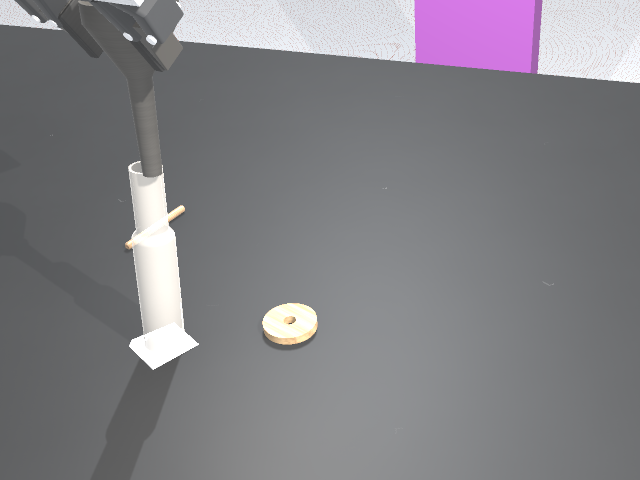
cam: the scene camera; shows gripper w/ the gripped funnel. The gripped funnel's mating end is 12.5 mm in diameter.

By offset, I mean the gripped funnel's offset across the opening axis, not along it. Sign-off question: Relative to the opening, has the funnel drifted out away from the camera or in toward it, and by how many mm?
In toward the camera, 10 mm

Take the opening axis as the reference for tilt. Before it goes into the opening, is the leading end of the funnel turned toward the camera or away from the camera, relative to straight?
toward

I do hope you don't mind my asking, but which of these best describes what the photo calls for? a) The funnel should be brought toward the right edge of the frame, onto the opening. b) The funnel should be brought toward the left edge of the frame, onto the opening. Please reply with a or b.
b

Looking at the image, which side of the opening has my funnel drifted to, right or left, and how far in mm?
Right, 3 mm
